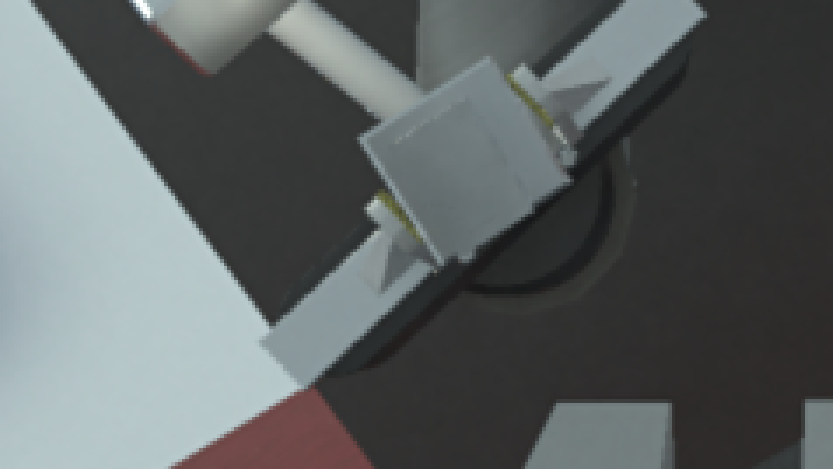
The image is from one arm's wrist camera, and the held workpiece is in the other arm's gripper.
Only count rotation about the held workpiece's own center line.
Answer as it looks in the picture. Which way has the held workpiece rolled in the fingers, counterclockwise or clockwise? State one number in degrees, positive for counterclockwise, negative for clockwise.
-10.5
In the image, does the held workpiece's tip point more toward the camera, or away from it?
toward
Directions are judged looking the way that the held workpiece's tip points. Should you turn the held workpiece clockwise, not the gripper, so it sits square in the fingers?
yes
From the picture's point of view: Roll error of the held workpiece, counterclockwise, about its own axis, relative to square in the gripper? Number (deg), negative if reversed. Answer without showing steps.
-10.5
